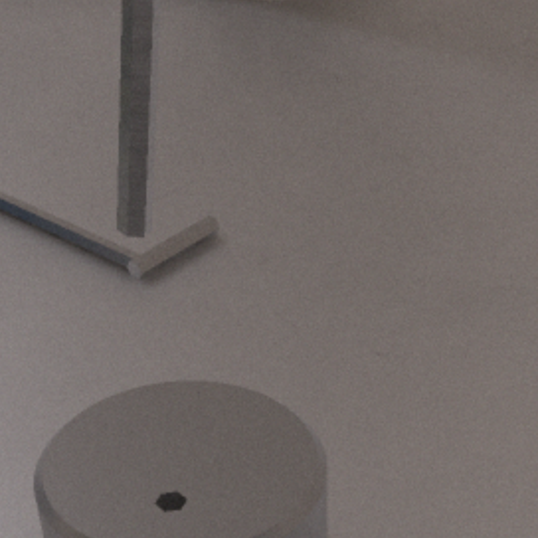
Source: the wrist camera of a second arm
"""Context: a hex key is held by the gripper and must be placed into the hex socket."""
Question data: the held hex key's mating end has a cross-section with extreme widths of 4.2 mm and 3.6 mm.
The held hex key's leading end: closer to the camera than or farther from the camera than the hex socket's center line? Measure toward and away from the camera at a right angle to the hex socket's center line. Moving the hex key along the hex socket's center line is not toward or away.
farther
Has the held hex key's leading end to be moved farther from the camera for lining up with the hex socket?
no
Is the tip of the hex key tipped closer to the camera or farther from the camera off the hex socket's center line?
closer
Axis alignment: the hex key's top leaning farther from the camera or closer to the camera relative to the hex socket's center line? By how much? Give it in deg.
farther, 3°
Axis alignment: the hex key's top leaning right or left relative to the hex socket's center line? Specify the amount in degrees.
right, 8°
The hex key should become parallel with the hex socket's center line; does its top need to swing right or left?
left
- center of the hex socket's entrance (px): (171, 501)
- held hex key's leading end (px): (134, 231)
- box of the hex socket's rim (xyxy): [155, 491, 186, 511]
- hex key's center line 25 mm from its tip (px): (141, 16)
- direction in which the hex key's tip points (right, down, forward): [-0.14, 0.76, 0.64]
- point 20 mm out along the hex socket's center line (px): (157, 384)
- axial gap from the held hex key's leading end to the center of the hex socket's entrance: 40 mm
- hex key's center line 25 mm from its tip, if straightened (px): (109, 20)
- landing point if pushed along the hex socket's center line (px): (164, 489)
